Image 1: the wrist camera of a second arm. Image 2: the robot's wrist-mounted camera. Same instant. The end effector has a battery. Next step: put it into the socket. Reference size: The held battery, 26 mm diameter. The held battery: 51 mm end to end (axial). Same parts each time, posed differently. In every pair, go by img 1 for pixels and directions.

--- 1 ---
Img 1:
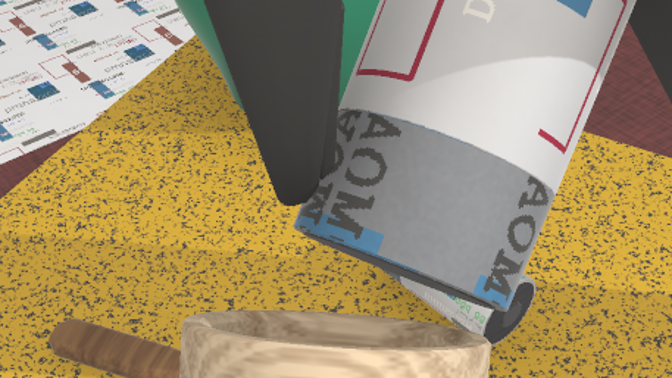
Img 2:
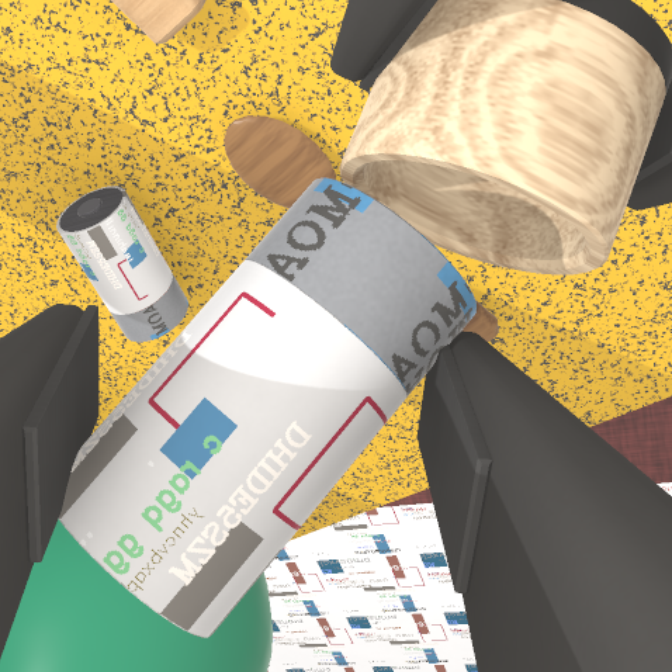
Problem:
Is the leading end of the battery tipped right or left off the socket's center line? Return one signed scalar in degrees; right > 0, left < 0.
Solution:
-17
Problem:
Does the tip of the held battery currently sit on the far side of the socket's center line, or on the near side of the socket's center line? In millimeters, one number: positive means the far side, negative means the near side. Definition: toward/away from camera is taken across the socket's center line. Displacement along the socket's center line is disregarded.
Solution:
3
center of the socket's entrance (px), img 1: (336, 327)
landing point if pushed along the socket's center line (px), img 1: (394, 328)
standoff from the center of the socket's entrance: 6 mm

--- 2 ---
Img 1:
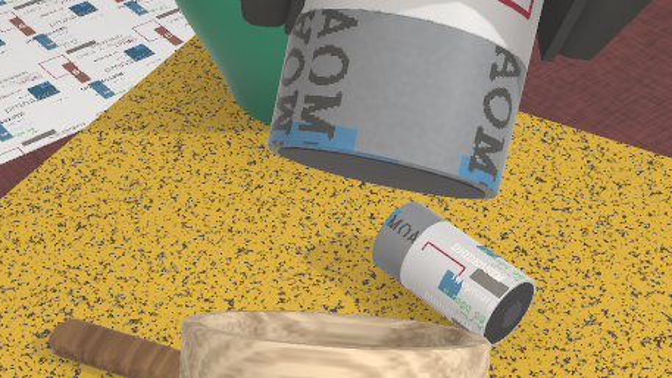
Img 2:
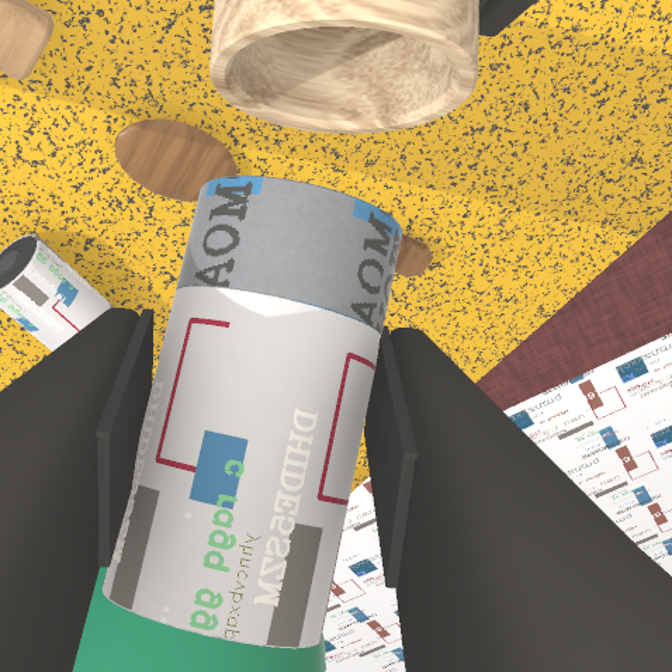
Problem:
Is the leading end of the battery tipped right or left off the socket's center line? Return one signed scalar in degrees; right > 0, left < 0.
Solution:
-8
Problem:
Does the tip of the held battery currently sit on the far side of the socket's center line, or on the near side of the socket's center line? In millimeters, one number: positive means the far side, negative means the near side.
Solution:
2
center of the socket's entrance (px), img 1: (336, 327)
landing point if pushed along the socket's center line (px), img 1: (369, 327)
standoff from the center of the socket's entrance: 17 mm

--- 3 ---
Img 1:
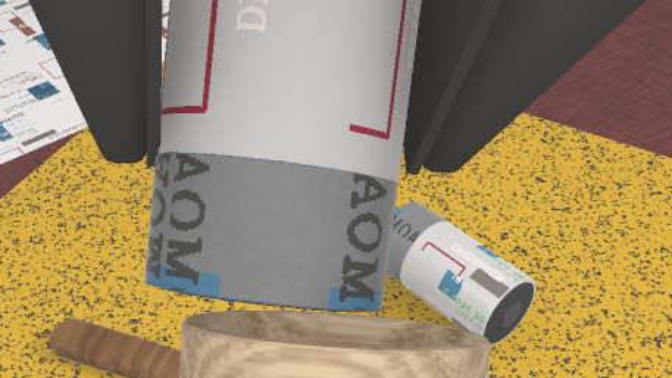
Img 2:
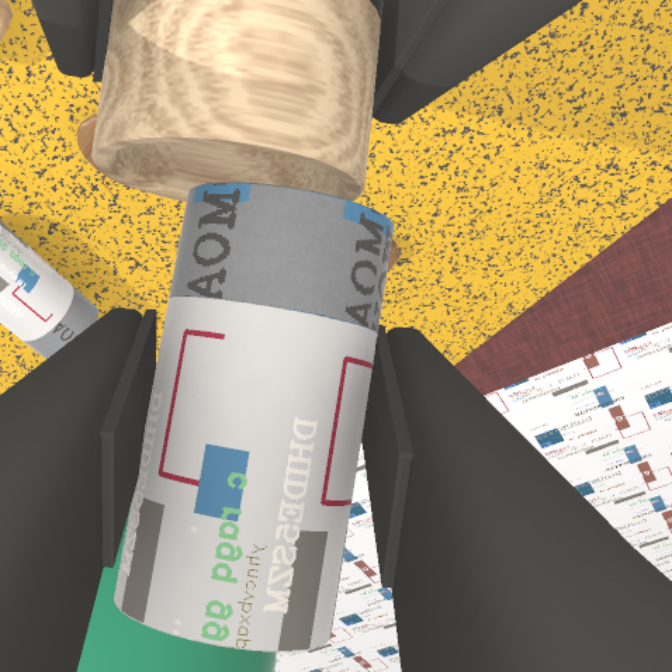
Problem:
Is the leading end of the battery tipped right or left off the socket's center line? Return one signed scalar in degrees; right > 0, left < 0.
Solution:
-3
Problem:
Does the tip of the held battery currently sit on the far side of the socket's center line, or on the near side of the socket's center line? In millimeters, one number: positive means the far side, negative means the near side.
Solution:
-1
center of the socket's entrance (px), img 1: (336, 327)
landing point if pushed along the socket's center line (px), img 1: (262, 324)
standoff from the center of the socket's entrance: 3 mm

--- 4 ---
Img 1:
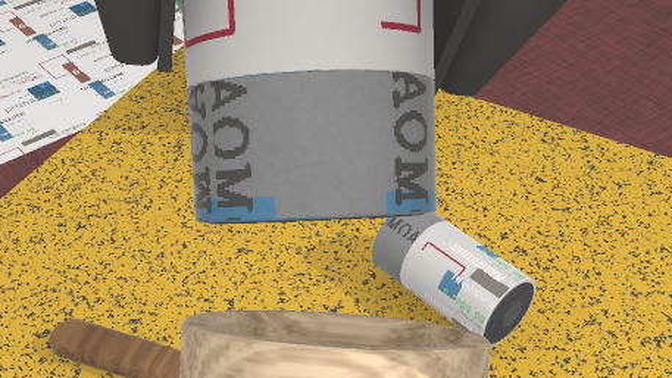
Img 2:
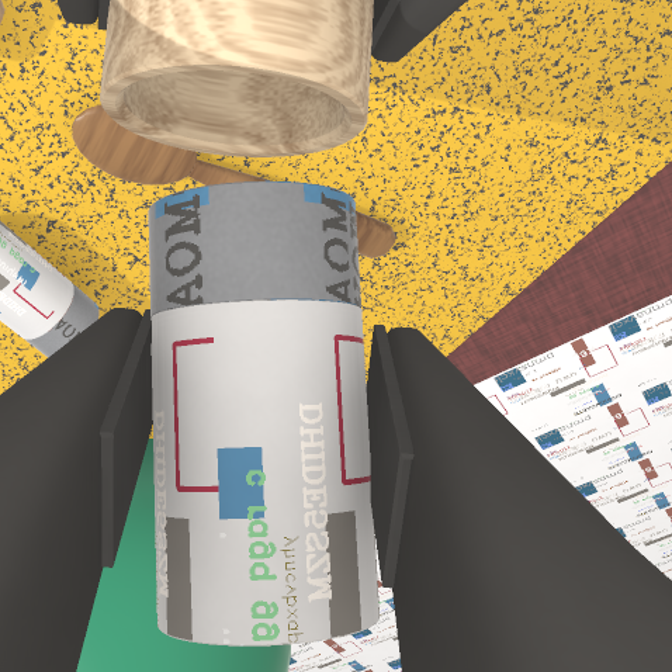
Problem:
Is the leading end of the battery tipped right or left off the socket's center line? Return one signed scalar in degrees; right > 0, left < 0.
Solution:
6
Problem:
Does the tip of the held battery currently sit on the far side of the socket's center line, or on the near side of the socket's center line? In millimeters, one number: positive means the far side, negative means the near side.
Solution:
-1
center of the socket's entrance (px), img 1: (336, 327)
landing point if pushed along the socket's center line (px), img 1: (309, 326)
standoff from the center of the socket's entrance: 12 mm

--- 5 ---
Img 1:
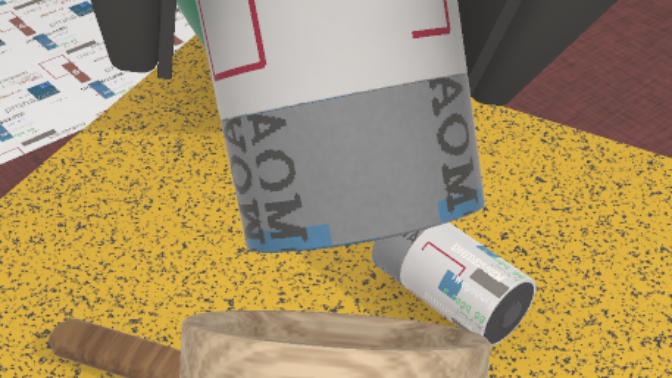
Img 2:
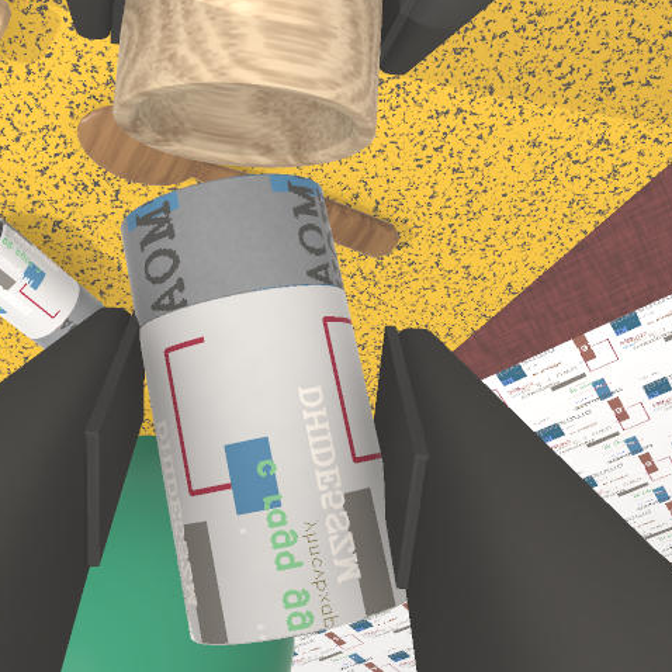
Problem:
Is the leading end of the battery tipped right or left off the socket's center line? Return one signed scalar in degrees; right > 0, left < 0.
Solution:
14
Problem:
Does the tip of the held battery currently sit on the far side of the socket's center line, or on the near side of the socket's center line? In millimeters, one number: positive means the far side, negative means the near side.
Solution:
-1
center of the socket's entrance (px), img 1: (336, 327)
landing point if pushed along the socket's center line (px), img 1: (357, 330)
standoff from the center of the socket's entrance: 11 mm

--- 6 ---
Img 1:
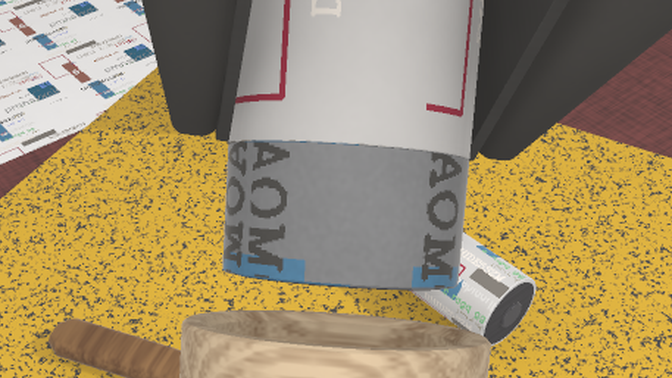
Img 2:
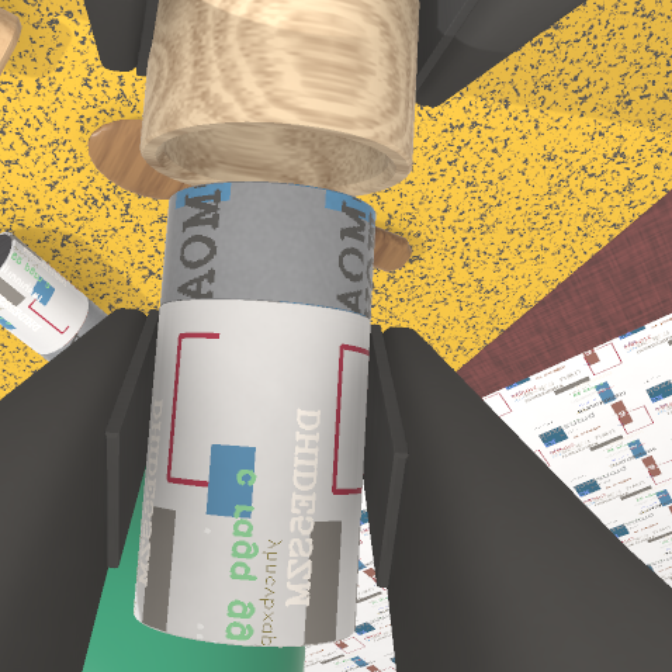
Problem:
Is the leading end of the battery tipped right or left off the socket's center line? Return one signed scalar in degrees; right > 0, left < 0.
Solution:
0
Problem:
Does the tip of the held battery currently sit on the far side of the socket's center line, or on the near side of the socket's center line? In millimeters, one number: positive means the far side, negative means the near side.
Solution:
0
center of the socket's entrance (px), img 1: (336, 327)
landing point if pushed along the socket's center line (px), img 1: (336, 327)
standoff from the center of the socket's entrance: 5 mm
